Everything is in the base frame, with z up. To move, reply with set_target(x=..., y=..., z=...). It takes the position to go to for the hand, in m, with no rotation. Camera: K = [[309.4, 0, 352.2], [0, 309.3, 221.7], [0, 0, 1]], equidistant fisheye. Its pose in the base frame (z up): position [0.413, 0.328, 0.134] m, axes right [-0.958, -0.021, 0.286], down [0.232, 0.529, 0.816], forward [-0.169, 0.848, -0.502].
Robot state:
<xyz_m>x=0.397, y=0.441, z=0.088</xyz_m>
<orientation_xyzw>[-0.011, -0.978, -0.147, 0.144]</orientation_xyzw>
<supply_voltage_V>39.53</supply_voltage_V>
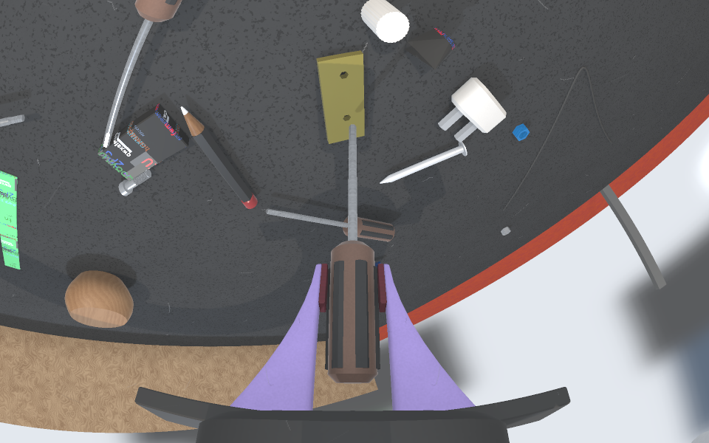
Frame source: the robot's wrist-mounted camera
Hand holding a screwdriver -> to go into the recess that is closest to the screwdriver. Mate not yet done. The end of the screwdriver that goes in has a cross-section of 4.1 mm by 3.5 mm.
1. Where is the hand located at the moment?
x=0.397, y=0.441, z=0.088
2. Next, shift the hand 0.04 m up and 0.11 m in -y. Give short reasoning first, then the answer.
Now at x=0.397, y=0.441, z=0.088
Move by x=0.000, y=-0.110, z=0.040
x: 0.397 + 0.000 = 0.397
y: 0.441 - 0.110 = 0.331
z: 0.088 + 0.040 = 0.128
Final answer: set_target(x=0.397, y=0.331, z=0.128)
